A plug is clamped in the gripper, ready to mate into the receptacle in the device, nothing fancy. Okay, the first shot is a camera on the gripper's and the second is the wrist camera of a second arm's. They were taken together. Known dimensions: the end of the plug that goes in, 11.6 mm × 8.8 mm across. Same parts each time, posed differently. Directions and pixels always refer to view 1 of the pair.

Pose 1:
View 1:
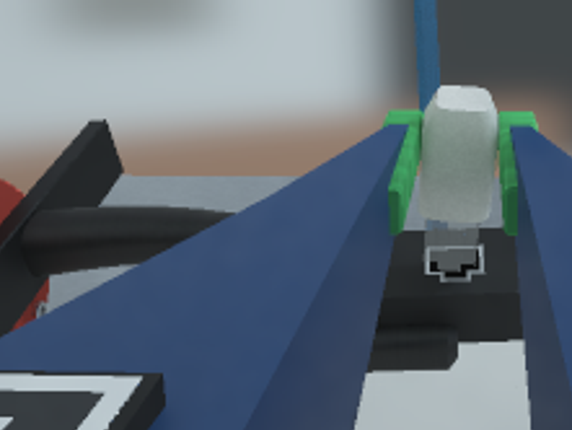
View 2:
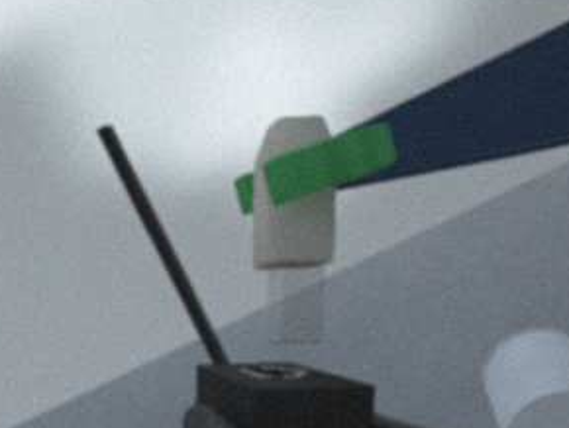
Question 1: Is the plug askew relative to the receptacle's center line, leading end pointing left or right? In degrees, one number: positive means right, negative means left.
-5
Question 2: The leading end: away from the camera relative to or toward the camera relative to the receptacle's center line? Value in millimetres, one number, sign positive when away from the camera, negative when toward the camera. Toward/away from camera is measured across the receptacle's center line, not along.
-3.5
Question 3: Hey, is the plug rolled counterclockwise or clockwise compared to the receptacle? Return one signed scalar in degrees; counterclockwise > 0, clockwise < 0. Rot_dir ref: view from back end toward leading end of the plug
-4
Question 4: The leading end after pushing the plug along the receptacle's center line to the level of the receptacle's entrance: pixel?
x=450, y=271
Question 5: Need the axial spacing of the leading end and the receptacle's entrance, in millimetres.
5.8 mm

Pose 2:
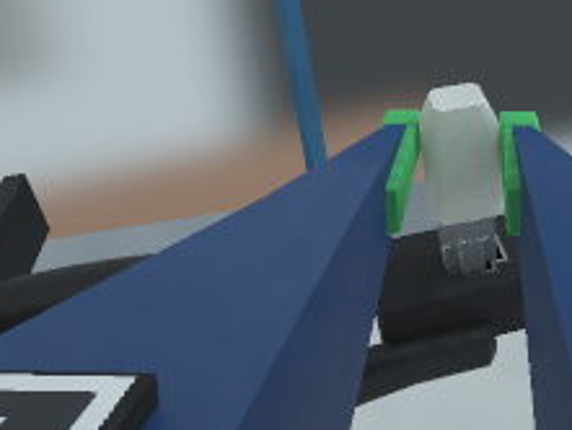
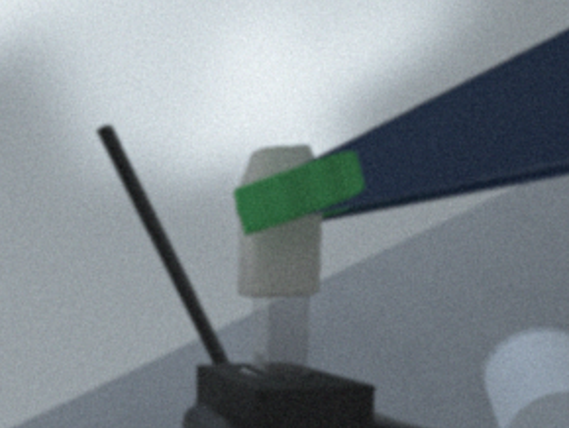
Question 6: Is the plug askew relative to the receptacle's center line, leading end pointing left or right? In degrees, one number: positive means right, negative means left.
2
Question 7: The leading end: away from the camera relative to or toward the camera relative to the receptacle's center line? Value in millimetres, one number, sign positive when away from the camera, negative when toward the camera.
-0.8
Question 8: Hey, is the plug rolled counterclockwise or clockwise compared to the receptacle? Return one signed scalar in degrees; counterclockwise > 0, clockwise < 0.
-3
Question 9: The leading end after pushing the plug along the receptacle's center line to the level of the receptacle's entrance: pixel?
x=468, y=256
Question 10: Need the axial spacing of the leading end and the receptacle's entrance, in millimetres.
0.4 mm

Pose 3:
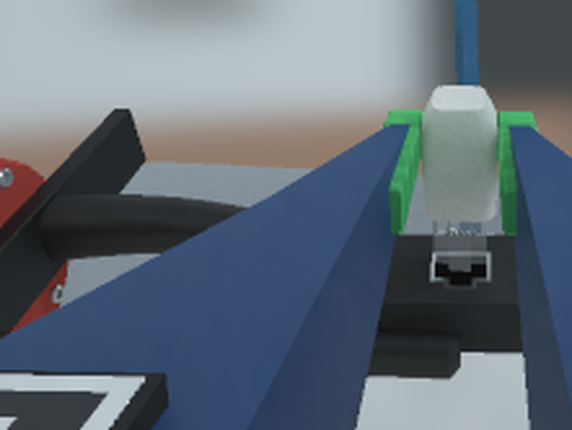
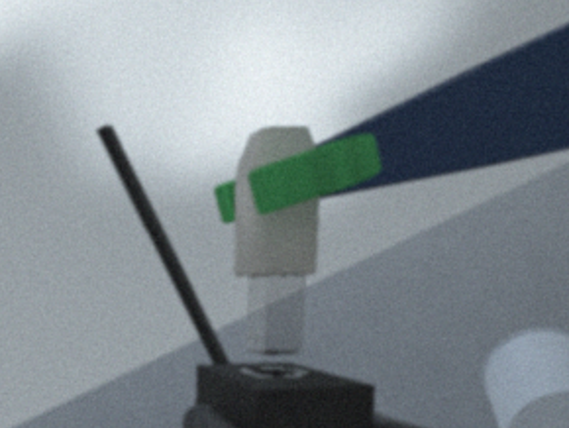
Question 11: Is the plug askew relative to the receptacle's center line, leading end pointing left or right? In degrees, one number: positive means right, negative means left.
0
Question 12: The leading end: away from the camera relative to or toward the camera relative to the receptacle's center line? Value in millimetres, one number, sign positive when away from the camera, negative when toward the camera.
0.0
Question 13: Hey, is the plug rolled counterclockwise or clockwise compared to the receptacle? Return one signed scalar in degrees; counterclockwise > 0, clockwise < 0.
0
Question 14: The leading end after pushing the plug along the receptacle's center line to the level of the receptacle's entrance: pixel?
x=461, y=266
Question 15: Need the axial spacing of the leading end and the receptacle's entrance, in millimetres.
4.0 mm

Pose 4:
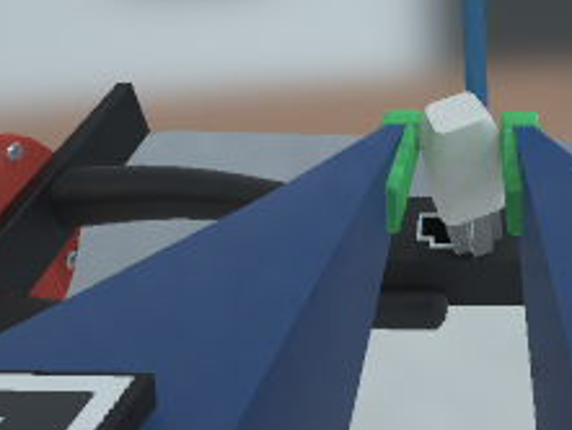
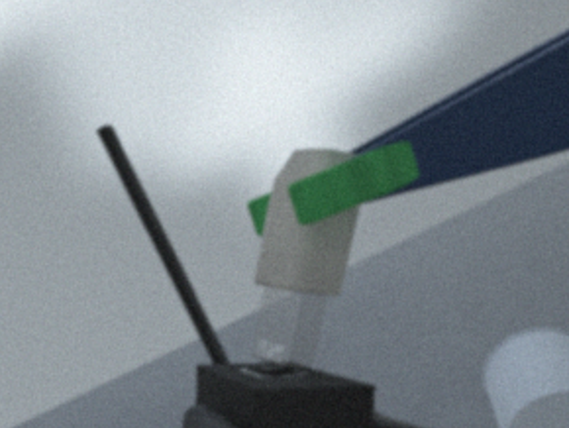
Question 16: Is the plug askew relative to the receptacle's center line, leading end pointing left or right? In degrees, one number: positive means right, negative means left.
5
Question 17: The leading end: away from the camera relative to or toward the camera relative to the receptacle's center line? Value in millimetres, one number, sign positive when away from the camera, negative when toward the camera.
-4.8
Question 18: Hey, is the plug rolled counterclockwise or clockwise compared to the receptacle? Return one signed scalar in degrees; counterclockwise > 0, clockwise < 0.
21
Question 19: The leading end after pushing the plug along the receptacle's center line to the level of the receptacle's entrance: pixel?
x=475, y=239
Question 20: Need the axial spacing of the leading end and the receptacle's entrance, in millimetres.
1.2 mm

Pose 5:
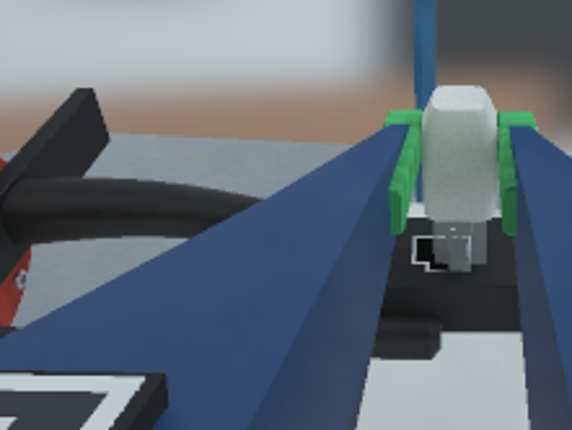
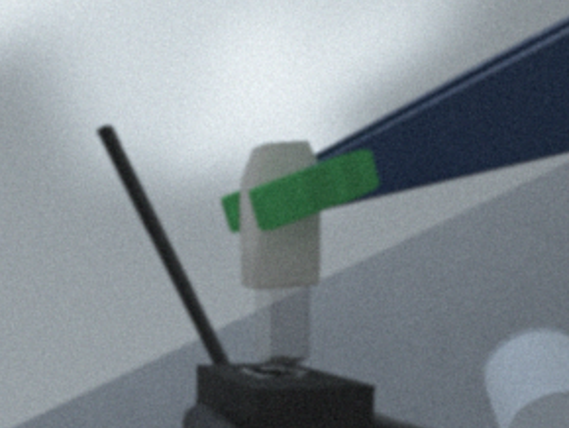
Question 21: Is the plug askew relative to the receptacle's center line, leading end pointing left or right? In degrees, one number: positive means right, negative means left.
2
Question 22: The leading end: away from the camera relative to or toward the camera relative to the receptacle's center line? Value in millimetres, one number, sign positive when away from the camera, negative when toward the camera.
-2.9
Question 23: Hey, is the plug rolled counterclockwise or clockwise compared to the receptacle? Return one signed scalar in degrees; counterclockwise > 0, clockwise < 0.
-3
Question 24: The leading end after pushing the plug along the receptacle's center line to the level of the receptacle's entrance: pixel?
x=460, y=259
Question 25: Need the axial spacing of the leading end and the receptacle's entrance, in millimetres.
2.0 mm

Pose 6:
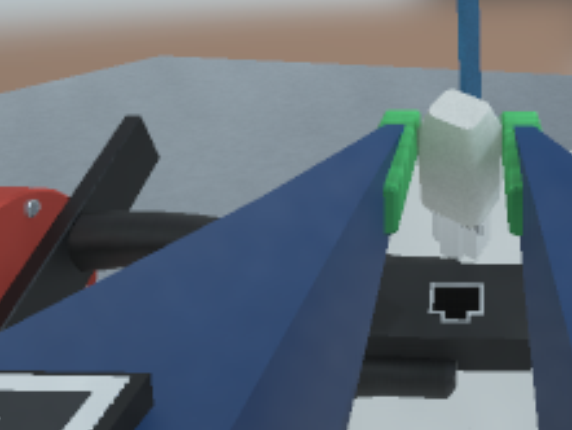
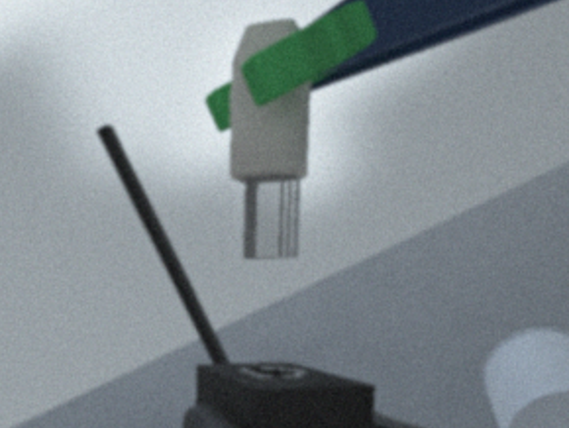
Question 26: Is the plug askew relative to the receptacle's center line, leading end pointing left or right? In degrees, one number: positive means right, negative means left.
0
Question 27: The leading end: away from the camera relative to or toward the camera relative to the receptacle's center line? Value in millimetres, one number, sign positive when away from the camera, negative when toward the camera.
1.0
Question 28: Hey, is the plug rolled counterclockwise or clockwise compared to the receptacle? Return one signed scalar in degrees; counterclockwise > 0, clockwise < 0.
-29
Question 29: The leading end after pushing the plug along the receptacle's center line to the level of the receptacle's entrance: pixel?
x=462, y=294
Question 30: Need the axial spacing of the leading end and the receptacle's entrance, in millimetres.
22.4 mm
